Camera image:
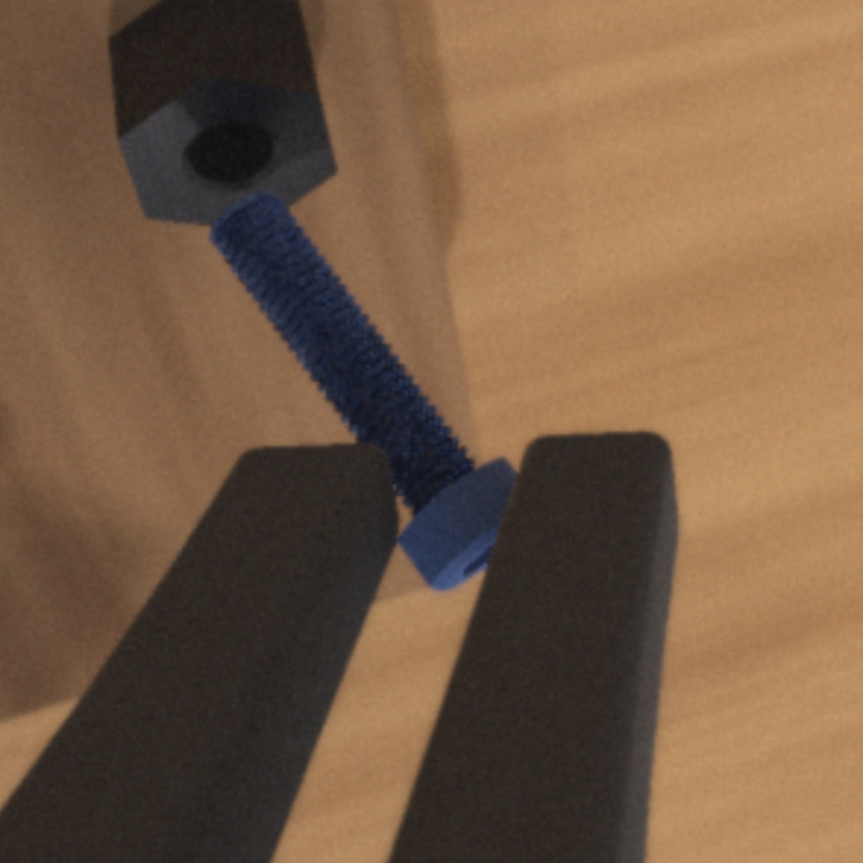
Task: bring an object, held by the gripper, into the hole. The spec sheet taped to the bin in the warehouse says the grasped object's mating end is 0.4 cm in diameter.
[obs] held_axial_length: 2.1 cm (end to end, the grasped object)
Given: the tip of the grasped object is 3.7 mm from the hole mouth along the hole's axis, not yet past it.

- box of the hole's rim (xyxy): [188, 126, 274, 187]
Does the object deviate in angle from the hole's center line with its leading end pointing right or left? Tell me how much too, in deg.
23 degrees left
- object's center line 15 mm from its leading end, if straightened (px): x=281, y=452
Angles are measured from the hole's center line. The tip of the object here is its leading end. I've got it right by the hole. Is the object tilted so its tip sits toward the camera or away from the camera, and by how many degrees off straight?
Tip toward the camera, 21°
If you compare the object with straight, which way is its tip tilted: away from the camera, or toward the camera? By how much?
Toward the camera, 21 degrees
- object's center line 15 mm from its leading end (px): x=415, y=449
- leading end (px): x=242, y=216
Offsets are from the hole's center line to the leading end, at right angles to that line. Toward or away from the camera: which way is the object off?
Away from the camera
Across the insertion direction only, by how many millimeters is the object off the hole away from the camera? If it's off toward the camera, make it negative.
+0.7 mm
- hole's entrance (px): x=232, y=157
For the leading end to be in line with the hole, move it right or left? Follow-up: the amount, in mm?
0.0 mm
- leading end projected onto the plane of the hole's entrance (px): x=234, y=167
